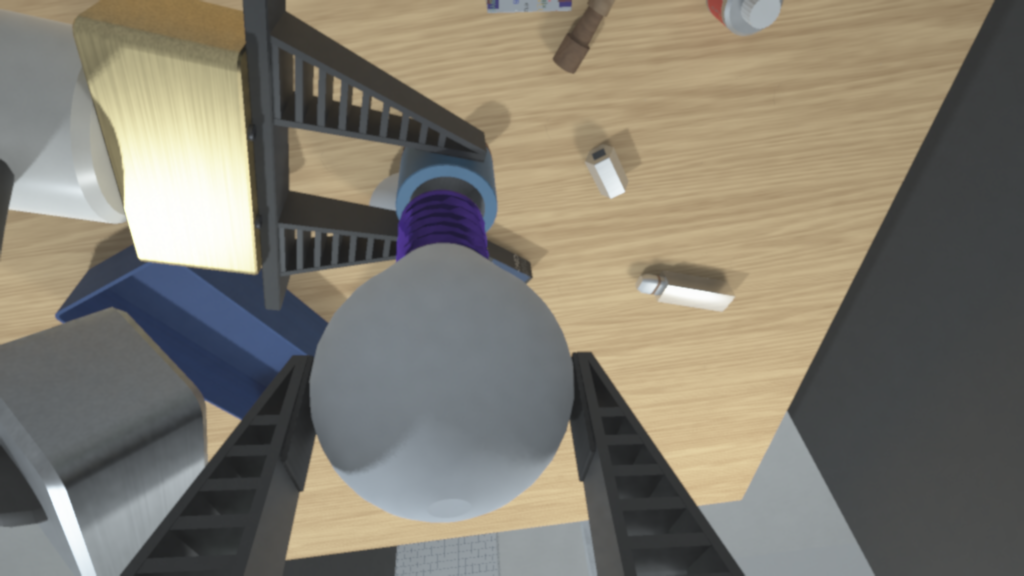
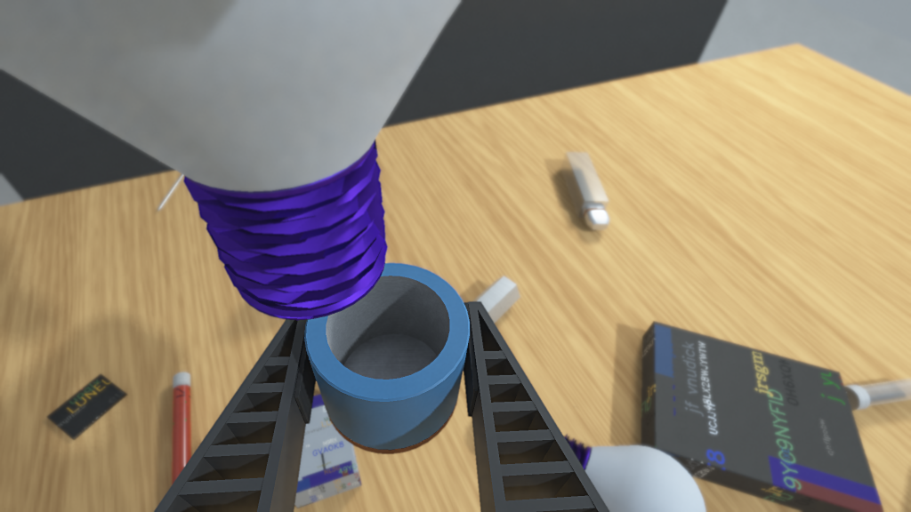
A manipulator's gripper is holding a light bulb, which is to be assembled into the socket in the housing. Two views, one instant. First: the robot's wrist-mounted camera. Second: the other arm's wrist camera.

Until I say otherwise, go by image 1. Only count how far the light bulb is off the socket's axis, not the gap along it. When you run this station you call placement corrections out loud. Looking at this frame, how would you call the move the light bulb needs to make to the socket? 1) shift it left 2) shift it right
2
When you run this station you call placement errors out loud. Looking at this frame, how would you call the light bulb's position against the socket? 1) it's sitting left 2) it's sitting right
1
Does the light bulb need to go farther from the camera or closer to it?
Farther from the camera, by 12.5 mm.
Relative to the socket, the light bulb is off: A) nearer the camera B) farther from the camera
A
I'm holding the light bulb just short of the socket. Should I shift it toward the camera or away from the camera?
I should shift it away from the camera.
